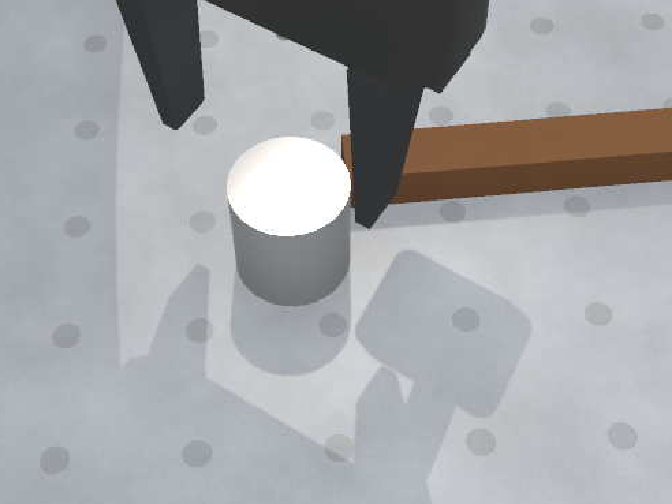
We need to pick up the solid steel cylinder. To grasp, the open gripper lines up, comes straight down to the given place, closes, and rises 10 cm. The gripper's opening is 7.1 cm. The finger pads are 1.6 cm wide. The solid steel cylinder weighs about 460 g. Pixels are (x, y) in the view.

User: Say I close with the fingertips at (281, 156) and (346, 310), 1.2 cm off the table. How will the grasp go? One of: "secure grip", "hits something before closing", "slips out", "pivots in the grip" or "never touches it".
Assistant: secure grip
